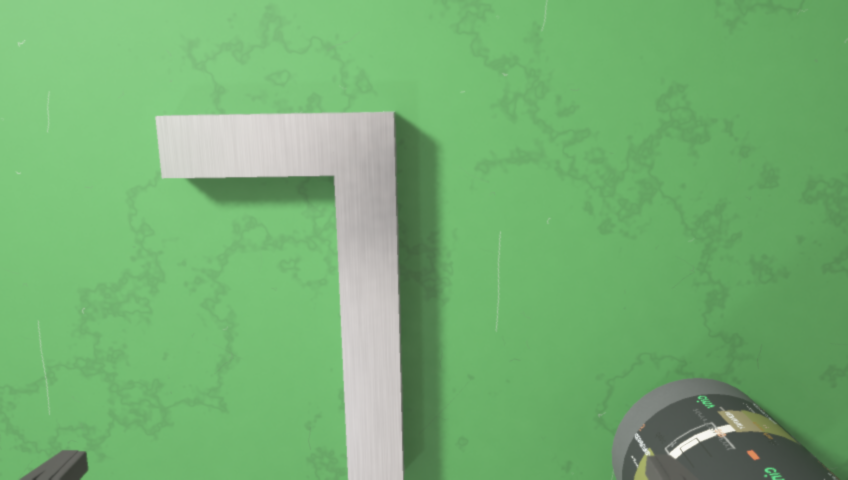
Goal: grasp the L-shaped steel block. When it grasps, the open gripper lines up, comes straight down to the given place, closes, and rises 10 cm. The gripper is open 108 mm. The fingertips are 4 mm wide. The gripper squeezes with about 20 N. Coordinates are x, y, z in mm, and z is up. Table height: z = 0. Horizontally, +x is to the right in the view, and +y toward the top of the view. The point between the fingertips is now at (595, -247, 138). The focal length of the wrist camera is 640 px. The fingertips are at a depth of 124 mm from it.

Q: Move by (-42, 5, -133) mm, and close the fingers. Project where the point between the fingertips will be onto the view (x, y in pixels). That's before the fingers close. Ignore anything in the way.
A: (289, 265)

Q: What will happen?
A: It's held firmly, and lifts cleanly.
